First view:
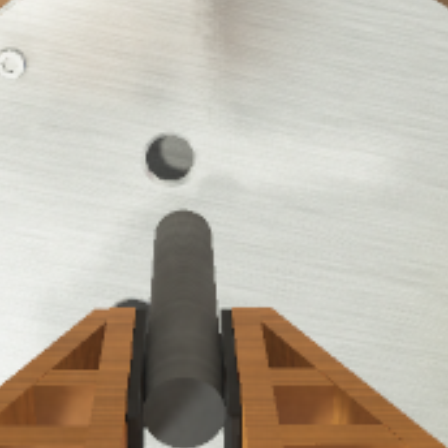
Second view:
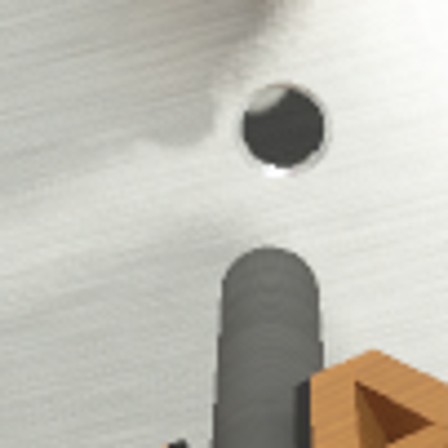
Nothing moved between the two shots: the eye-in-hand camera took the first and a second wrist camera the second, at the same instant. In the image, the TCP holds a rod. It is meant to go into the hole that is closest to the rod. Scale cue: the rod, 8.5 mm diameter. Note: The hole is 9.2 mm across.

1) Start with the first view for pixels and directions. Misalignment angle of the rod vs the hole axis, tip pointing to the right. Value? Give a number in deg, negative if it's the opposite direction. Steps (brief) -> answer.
Tip at [183, 236]
30 mm back along its center line: [183, 331]
If it were straight, that would be at [191, 335]
The difference has a component of 7.8 px to the left
At about 8.4 px/mm, that's 7.8 / 8.4 = 0.9 mm
Its rear end leans asin(0.9 / 30) = 2° that way, so its tip points to the right
Final answer: +2
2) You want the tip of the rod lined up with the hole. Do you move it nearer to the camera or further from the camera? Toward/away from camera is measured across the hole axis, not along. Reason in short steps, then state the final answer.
The first view: tip at [183, 236], hole at [170, 159]
The second view: tip at [269, 292], hole at [282, 130]
Let g be the gap along the axis, d the offset away from the first view's camera, and s the offset to the right in the first view
s ≈ 1.1 mm
In the first view it looks 11.4 mm out along the axis: 0.32 g + 0.95 d - 0.01 s = 11.4
In the second view it looks 14.0 mm out along the axis: 0.29 g - 0.77 d + 0.56 s = 14.0
Solving: g = 41.2 mm, d = -1.9 mm
Final answer: Further
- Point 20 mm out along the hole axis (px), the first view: [172, 197]
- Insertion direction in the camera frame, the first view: [-0.02, -0.36, 0.93]
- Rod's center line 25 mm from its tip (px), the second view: [270, 423]
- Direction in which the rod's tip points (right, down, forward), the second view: [0.01, -0.35, 0.94]
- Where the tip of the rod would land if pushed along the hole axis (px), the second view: [282, 149]
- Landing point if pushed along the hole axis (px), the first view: [175, 150]
